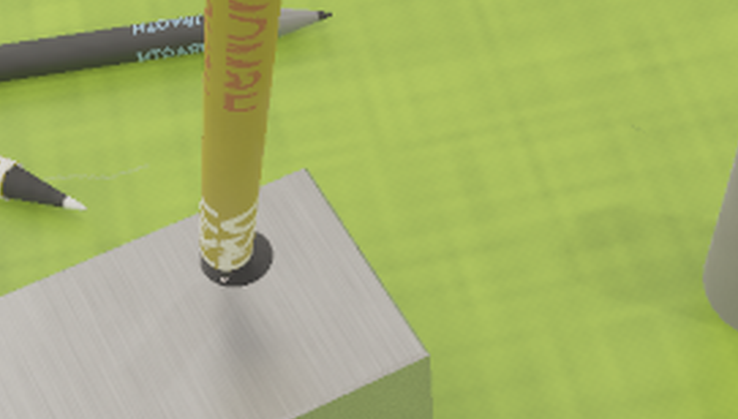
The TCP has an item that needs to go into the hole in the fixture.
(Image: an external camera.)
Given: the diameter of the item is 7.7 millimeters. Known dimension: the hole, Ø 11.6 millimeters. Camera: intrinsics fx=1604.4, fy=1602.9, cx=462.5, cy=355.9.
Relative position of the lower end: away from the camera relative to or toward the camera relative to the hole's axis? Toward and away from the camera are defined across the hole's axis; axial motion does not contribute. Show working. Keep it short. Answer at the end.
Lower end at [224, 279], hole at [236, 257]
Gap along the axis ≈ 0.3 mm
Pushed straight in, it lands at [224, 281]
Its miss has a component of 20.7 px toward the camera
Scale that way ≈ 5.09 px/mm
Offset = 20.7 / 5.09 = 4.1 mm
So: Toward
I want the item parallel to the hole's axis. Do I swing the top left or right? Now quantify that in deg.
Left, 5 degrees
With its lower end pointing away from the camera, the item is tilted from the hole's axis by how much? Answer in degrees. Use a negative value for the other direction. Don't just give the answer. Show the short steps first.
If it were straight, the item would be seen about 37° from end-on
It's seen about 18° from end-on
Its top leans 37 - 18 = 19° toward the camera, so its lower end points away from the camera
So: +19
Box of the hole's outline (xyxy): [199, 228, 273, 286]
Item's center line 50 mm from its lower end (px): [232, 156]
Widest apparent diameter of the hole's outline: 74 px
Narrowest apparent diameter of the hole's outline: 58 px
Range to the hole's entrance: 25.5 cm
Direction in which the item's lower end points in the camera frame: [-0.16, 0.26, 0.95]
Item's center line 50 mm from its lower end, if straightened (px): [172, 51]
